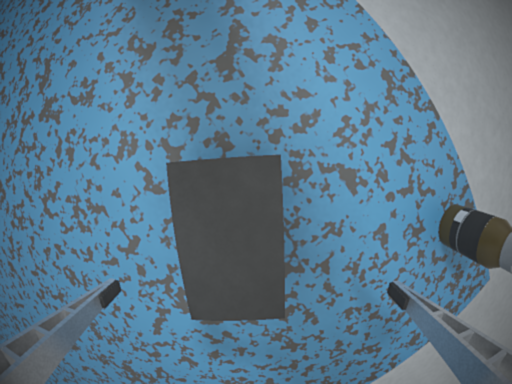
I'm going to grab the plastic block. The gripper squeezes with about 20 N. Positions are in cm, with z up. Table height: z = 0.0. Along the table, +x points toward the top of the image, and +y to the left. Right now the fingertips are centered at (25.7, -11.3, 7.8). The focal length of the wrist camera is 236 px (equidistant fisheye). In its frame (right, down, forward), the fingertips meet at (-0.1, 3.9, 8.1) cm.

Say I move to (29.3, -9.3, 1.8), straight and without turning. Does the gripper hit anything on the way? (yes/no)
no
